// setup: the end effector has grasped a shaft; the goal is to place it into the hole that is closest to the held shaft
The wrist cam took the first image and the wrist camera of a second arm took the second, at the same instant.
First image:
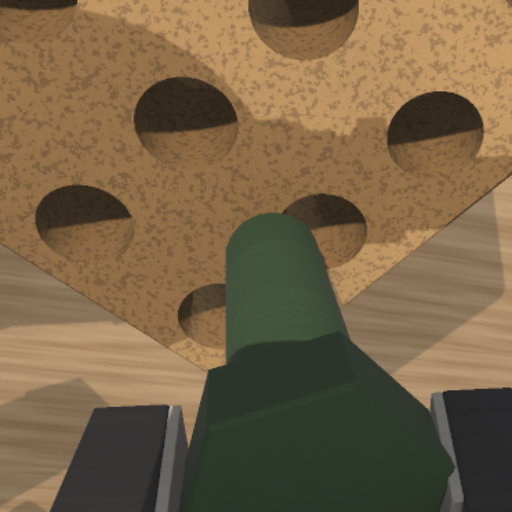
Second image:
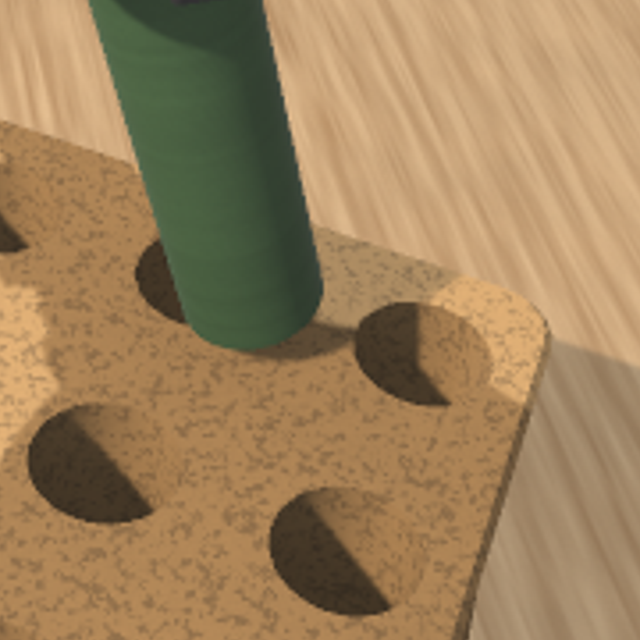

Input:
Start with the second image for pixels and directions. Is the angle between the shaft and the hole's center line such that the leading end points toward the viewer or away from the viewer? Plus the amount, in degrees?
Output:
6° away

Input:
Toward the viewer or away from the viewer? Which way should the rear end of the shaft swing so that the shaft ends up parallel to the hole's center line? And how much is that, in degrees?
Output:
6° away

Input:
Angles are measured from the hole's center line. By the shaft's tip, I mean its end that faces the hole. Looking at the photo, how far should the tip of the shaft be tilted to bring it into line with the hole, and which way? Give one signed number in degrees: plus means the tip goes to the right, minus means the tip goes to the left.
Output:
-17°

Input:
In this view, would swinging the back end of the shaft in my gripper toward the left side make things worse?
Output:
Yes

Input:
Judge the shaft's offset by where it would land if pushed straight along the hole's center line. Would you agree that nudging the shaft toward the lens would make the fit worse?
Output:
Yes

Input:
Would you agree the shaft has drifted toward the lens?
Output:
Yes
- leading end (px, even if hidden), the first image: (272, 254)
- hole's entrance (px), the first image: (321, 233)
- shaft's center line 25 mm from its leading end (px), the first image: (280, 302)
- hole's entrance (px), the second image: (204, 278)
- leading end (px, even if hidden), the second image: (255, 304)
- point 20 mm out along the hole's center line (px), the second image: (223, 163)
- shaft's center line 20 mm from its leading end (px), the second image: (226, 195)
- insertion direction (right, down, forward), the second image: [-0.13, 0.72, 0.68]
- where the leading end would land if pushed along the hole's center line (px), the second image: (251, 326)
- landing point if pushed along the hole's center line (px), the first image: (272, 242)

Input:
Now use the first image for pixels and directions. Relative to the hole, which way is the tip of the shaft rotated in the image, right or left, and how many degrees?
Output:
Left, 4 degrees

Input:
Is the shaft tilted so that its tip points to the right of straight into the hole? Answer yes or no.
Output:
no
